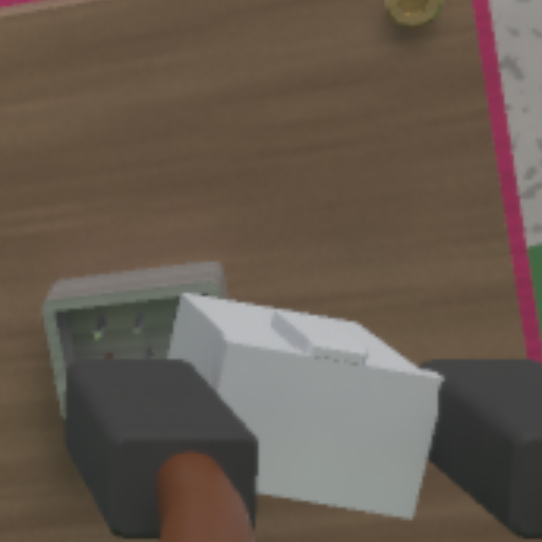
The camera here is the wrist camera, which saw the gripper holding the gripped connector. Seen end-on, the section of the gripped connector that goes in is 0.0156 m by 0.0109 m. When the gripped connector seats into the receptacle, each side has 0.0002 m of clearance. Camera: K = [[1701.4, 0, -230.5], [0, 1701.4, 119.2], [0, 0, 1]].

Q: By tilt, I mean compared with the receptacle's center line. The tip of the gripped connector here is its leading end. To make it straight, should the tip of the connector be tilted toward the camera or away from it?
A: The tip should be tilted 5° toward the camera.
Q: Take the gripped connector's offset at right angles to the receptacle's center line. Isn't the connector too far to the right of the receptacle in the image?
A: Yes
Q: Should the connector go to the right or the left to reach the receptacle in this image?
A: The left
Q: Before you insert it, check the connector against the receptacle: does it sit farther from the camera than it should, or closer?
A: Closer
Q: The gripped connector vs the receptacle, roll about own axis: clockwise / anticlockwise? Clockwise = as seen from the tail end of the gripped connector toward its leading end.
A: Clockwise
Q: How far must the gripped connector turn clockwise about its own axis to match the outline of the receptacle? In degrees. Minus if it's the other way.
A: -22
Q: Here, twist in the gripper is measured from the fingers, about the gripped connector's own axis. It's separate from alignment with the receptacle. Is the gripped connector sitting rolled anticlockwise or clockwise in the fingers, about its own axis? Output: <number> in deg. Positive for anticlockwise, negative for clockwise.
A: -10
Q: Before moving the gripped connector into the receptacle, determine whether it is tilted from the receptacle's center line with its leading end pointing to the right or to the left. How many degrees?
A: Left, 17 degrees
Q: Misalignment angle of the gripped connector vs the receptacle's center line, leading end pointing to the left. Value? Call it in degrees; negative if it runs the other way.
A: 17
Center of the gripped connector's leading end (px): (254, 366)
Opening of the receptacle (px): (139, 353)
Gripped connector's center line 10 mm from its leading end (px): (289, 400)
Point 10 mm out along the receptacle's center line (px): (129, 384)
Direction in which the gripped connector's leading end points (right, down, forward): [0.00, -0.13, 0.99]
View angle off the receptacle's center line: 18 degrees
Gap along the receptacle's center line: 25.1 mm
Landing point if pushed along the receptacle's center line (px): (262, 289)
